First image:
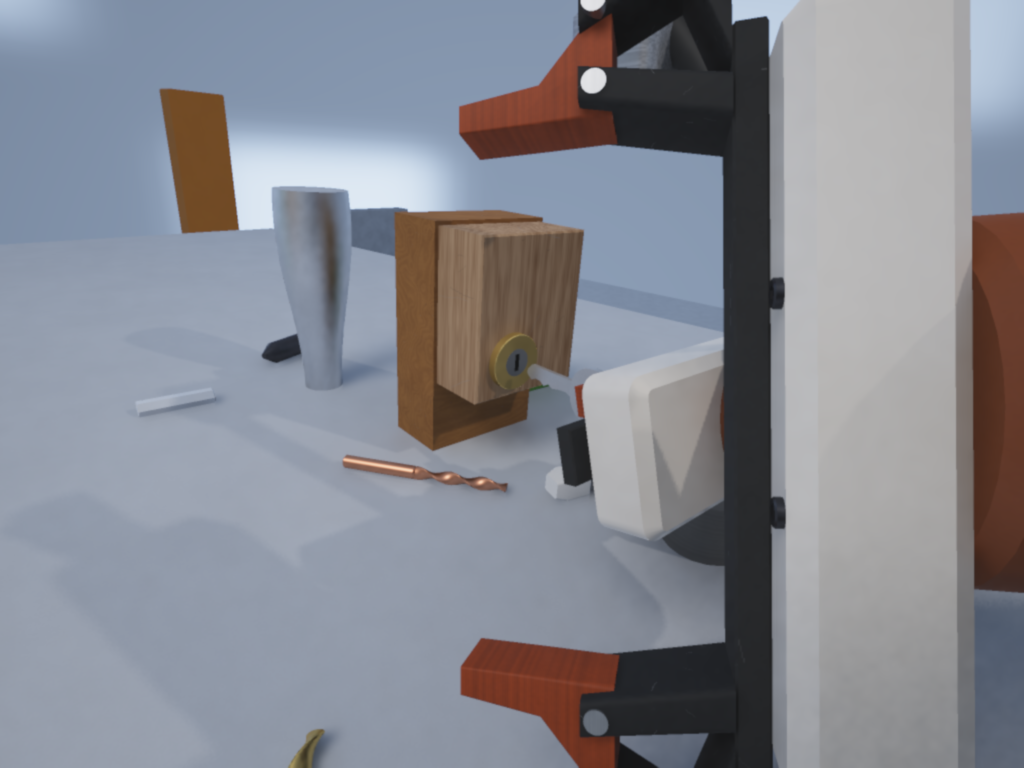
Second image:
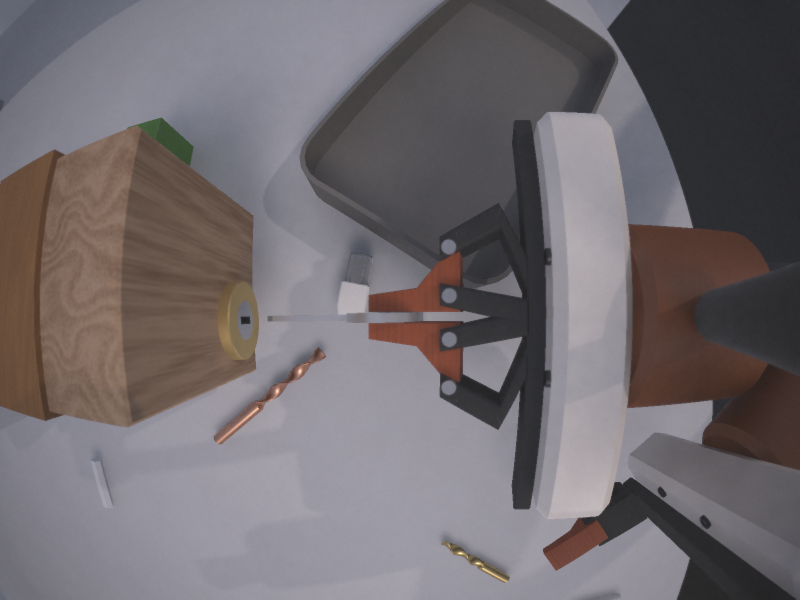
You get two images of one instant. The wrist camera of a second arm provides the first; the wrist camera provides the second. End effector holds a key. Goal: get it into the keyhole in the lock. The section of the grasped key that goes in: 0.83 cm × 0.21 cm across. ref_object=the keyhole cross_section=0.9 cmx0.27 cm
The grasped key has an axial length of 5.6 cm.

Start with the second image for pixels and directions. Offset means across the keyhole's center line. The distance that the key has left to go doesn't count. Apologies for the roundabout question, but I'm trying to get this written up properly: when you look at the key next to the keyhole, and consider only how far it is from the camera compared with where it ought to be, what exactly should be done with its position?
Move it closer to the camera
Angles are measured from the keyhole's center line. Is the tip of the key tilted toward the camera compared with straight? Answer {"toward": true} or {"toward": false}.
{"toward": false}
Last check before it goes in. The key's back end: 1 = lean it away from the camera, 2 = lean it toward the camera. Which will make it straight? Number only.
1
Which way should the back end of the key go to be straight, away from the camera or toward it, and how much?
Away from the camera, 2 degrees.
